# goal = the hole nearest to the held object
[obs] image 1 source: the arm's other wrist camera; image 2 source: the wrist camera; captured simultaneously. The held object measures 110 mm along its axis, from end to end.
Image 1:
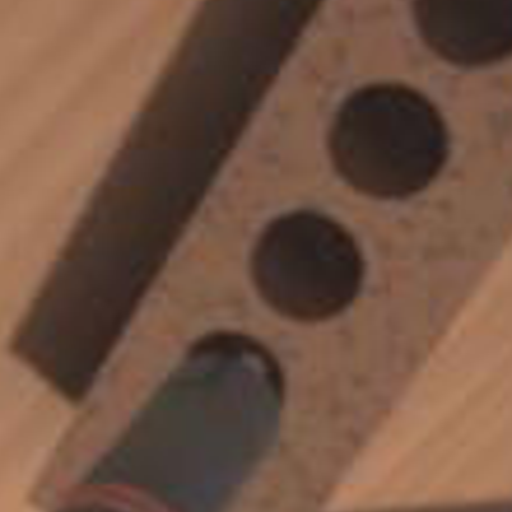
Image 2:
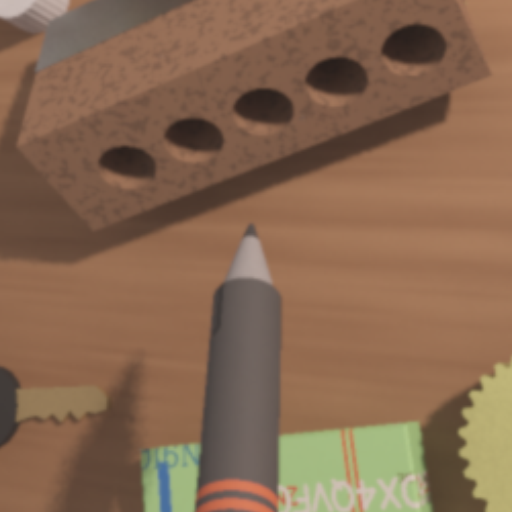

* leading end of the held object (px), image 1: [257, 361]
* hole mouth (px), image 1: [306, 267]
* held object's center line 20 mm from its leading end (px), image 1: [207, 428]
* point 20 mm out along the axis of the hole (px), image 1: [257, 323]
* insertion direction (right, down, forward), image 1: [0.41, -0.37, 0.84]
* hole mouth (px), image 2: [263, 111]
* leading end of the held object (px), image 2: [251, 225]
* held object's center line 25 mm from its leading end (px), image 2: [244, 346]
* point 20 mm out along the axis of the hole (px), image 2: [266, 180]
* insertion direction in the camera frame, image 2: [0.00, -0.59, 0.81]
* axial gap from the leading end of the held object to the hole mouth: 32.5 mm
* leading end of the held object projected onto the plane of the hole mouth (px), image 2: [247, 107]
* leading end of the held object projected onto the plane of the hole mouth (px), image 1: [337, 264]
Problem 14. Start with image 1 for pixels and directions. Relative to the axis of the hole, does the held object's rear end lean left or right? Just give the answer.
right
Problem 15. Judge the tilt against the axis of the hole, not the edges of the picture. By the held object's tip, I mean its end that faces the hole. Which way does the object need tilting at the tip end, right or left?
Right
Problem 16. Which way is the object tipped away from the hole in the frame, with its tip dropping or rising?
dropping
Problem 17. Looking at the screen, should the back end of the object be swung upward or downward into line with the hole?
downward
